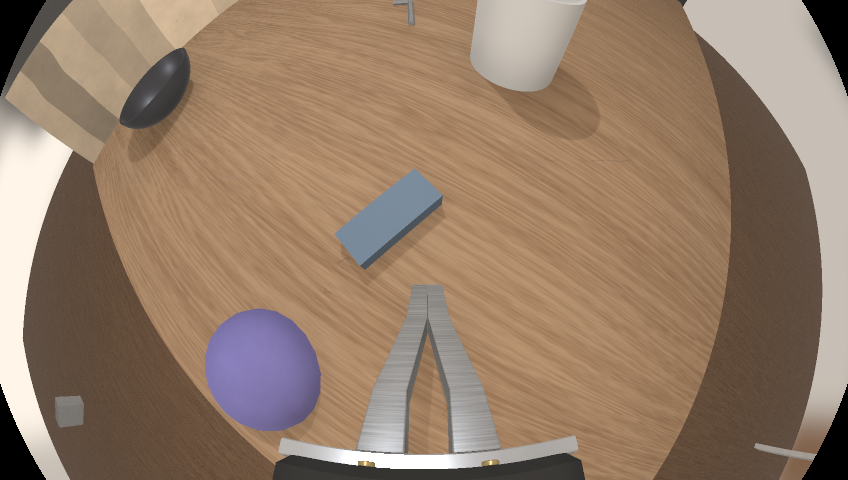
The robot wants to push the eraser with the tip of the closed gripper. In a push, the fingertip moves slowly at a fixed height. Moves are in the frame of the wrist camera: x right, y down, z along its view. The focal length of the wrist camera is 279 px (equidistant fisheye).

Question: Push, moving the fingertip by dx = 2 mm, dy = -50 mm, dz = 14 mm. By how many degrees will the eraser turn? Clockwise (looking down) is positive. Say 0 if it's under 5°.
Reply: -21
